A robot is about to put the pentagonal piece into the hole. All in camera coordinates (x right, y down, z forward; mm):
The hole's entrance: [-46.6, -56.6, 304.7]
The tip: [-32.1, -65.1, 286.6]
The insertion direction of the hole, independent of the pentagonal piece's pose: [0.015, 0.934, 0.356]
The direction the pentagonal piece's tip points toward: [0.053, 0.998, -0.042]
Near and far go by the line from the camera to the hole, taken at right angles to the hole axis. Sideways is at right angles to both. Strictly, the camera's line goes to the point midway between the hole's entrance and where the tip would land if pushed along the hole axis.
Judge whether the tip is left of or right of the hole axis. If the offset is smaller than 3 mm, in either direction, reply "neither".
right

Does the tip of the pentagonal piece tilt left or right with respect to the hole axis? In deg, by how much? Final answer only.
left, 1°

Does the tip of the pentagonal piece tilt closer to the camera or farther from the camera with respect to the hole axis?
closer

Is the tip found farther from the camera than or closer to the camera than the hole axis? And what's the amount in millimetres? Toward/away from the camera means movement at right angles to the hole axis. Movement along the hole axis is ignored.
closer, 15.8 mm
